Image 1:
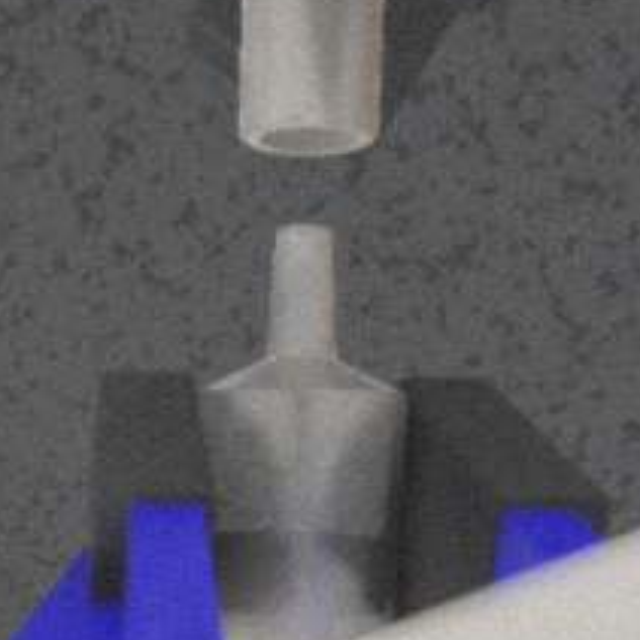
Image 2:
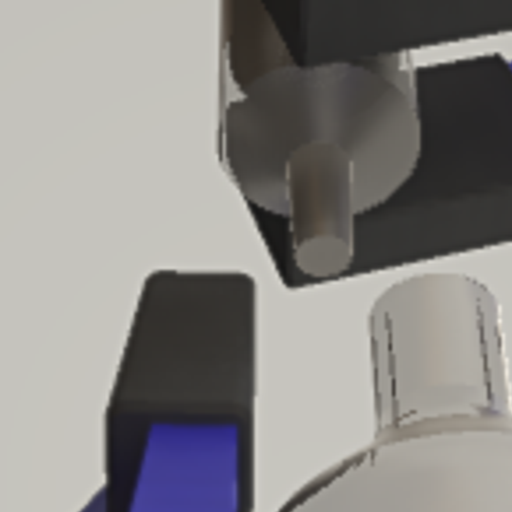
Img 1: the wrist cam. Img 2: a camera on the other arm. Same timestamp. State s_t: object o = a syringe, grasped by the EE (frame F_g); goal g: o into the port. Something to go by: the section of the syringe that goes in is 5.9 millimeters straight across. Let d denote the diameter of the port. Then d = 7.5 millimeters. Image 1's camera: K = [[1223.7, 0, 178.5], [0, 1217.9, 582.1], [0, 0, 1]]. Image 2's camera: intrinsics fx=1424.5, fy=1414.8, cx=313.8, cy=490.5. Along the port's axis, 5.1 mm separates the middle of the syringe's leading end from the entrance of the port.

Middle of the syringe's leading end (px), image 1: (305, 230)
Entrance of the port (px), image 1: (308, 140)
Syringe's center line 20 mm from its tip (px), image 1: (297, 469)
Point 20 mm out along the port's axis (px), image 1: (300, 405)
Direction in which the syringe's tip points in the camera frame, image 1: [0.02, -0.99, -0.11]
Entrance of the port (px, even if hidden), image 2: (433, 314)
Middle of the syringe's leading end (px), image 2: (323, 256)
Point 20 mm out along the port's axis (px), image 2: (416, 148)
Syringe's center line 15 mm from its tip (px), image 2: (318, 134)
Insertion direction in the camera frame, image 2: [0.03, 0.81, -0.58]
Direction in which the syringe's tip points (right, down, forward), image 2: [0.03, 0.81, -0.58]
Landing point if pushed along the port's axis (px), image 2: (325, 302)
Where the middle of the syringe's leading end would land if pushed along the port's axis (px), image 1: (306, 167)
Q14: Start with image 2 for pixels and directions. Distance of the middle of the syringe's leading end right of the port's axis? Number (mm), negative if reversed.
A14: -9
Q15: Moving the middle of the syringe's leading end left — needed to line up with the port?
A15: No
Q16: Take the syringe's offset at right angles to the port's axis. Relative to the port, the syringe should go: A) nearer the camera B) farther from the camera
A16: B
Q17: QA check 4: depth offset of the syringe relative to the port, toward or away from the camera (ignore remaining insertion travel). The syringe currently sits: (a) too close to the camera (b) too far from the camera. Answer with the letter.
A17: a
